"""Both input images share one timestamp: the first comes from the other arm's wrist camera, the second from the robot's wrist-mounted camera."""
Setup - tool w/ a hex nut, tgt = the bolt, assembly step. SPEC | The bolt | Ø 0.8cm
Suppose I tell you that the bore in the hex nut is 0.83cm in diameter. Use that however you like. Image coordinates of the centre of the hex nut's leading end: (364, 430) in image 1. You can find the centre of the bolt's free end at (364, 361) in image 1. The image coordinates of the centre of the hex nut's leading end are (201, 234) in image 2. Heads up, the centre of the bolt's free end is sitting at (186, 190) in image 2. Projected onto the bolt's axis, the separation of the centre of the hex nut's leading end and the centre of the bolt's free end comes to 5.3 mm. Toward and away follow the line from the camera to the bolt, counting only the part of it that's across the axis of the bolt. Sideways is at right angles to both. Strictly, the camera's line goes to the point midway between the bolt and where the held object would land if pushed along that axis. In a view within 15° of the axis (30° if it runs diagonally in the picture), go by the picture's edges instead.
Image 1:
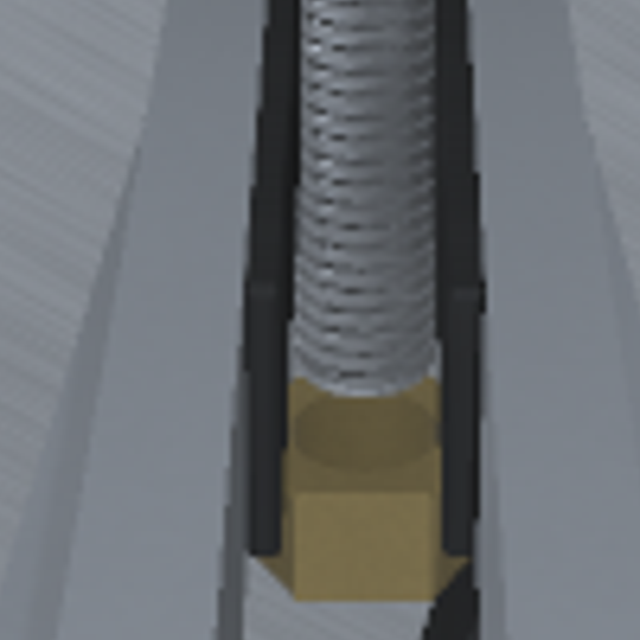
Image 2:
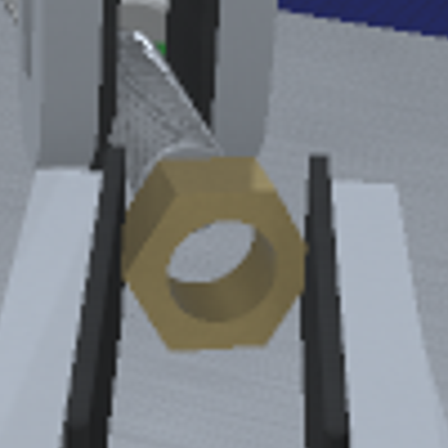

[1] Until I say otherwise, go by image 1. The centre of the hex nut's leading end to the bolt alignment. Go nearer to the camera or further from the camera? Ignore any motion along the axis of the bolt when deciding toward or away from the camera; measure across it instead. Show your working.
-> Image 1: leading end at (364, 430), bolt at (364, 361)
Image 2: leading end at (201, 234), bolt at (186, 190)
Let g be the gap along the axis, d the offset away from image 1's camera, and s the offset to the right in image 1
s ≈ 0.0 mm
In image 1 it looks 3.8 mm out along the axis: 0.85 g - 0.53 d = 3.8
In image 2 it looks 3.4 mm out along the axis: 0.45 g + 0.79 d + 0.43 s = 3.4
Solving: g = 5.3 mm, d = 1.3 mm
Final answer: Nearer
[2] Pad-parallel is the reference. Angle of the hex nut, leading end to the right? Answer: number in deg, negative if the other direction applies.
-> -14
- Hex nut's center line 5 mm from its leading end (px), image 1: (364, 505)
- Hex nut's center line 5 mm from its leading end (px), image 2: (216, 261)
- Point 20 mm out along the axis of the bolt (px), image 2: (247, 303)
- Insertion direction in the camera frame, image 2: [-0.27, -0.43, 0.86]
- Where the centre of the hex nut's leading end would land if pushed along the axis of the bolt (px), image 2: (186, 206)
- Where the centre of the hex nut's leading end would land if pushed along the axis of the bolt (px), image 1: (365, 348)
